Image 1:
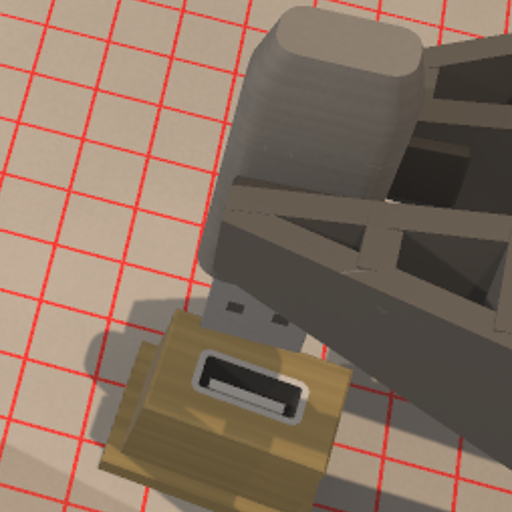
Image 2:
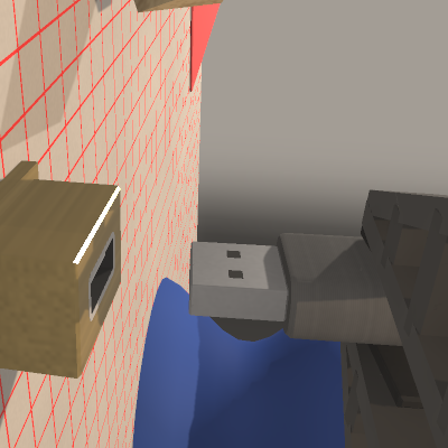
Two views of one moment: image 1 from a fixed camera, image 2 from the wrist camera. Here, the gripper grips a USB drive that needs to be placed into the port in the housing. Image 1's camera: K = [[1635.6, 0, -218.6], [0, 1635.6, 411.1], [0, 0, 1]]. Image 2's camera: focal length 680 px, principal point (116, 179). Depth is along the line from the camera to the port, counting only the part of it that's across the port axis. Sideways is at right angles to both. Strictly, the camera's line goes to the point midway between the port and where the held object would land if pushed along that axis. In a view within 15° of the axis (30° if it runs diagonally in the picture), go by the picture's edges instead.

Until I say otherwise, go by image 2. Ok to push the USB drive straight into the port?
No. Swing the USB drive's back end 2 deg down in the image and 6 deg toward the camera, pivoting on its leading end. Shift the USB drive 0.9 mm down in the image and 3.3 mm toward the camera. Then guide it straight in.
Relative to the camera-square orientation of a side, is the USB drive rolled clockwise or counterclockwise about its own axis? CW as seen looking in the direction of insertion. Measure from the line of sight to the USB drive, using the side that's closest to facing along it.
Counterclockwise
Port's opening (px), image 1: (250, 386)
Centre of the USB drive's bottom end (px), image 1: (253, 326)
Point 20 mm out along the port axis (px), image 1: (301, 302)
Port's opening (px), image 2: (102, 274)
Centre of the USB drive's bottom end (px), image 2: (189, 276)
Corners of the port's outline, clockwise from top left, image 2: (112, 236), (113, 267), (91, 315), (90, 281)
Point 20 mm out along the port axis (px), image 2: (257, 289)
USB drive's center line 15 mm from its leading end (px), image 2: (305, 283)
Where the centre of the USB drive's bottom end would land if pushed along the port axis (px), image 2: (108, 268)
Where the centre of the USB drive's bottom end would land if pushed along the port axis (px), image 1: (226, 372)
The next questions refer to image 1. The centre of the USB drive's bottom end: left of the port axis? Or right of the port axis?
Left
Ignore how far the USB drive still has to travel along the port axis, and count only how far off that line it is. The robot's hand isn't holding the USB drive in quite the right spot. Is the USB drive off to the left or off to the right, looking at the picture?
It's off to the left.
